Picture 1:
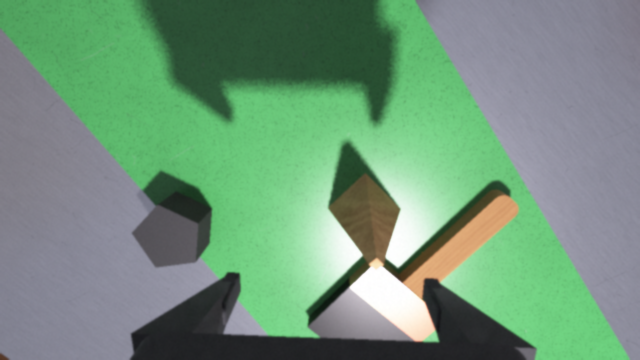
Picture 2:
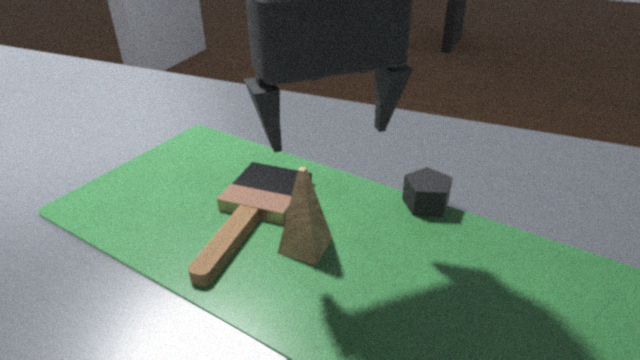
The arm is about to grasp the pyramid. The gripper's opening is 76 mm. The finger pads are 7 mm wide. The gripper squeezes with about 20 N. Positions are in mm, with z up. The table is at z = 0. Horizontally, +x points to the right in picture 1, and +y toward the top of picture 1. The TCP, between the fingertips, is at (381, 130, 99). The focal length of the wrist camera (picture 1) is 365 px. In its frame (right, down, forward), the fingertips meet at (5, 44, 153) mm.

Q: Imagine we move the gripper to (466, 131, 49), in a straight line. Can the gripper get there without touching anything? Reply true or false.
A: false

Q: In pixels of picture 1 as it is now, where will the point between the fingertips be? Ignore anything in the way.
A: (490, 235)
